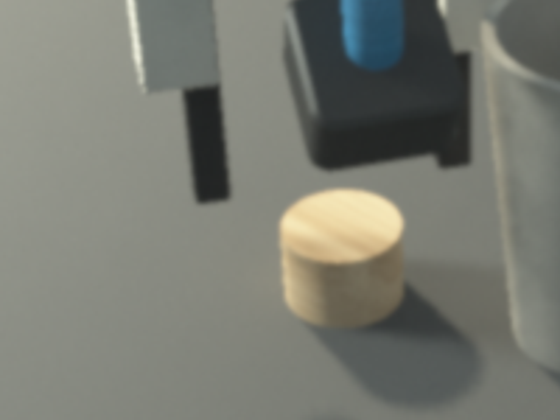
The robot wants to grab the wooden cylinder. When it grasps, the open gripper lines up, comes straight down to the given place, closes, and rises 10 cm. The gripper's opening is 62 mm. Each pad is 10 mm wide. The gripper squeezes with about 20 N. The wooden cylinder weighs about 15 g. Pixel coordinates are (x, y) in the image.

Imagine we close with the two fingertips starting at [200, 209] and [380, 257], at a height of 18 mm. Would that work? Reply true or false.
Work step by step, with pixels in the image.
Way in: a finger hits the wooden cylinder at [388, 234].
Answer: false
